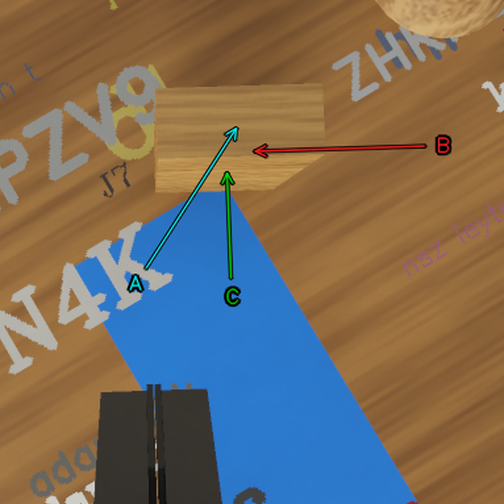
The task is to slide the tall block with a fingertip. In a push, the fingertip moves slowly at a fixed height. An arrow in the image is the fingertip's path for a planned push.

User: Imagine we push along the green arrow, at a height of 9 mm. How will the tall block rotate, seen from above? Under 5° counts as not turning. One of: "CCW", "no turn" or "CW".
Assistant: CCW
